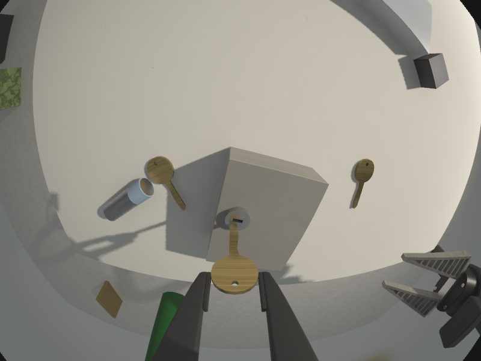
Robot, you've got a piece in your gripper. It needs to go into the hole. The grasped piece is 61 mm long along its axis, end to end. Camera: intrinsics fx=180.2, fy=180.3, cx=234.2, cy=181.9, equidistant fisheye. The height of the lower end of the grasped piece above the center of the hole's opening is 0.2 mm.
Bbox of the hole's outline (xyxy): [232, 218, 243, 223]

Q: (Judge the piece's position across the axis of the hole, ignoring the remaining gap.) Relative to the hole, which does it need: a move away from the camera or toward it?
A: toward

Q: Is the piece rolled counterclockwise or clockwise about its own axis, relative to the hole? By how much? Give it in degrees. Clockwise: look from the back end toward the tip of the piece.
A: Can't tell exactly from this view: probably between 11° clockwise and 20° counterclockwise. I'd look again from closer, or from another side.
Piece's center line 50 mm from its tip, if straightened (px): (234, 276)
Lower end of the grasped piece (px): (234, 224)
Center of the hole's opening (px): (237, 220)

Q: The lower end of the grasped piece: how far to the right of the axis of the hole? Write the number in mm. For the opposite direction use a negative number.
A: -2

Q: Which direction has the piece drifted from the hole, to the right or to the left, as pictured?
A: It has drifted to the left.
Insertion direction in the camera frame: [0.00, -0.42, 0.91]
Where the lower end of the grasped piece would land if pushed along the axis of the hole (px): (234, 224)
